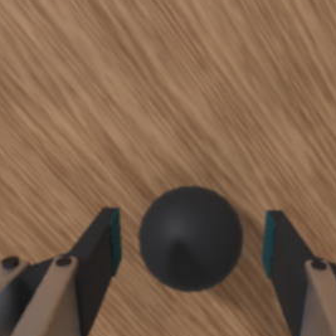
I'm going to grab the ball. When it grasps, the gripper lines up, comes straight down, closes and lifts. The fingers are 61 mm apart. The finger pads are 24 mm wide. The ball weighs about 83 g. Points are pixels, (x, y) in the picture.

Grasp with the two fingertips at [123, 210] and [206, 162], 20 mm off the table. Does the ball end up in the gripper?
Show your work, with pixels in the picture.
Way in: clear.
The fingers overlap it by 36 mm from their tips.
They meet a corner or a slope.
That's too steep for friction to hold.
Answer: No
